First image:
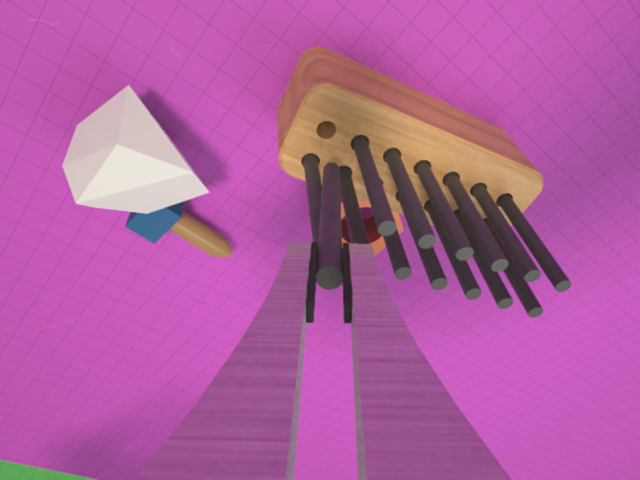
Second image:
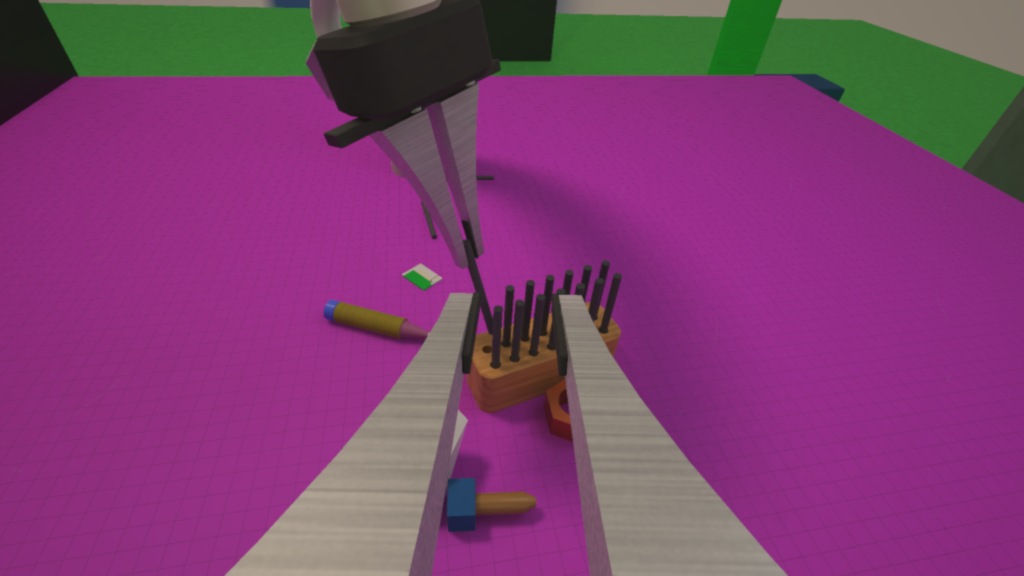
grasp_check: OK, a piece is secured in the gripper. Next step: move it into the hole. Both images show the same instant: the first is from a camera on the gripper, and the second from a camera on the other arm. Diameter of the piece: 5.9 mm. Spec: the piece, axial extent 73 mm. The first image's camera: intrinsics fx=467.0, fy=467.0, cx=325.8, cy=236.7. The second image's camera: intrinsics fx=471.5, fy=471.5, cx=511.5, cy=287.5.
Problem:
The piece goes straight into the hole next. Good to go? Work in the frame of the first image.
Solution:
No. Swing the piece's rear end 4 degrees right and 14 degrees away from the camera, pivoting on its tip. Move the piece 1 mm right and 4 mm toward the camera. Then guide it straight in.
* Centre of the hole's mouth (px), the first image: (326, 130)
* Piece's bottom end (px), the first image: (331, 170)
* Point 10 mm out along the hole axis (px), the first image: (329, 142)
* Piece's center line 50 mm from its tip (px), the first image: (330, 231)
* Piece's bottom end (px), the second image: (492, 331)
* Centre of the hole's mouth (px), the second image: (487, 349)
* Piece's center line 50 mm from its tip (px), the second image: (474, 273)
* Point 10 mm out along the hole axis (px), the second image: (487, 340)
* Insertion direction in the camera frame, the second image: [-0.05, 0.75, 0.66]
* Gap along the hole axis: 22 mm
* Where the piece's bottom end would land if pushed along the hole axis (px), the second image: (491, 353)
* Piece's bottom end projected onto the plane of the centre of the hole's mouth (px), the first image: (325, 140)
